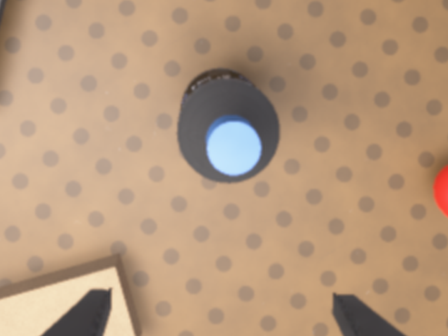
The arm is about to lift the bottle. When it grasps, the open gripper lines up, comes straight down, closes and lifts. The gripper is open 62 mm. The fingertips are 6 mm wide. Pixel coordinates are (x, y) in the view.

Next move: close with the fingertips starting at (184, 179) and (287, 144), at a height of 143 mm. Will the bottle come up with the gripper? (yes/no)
no
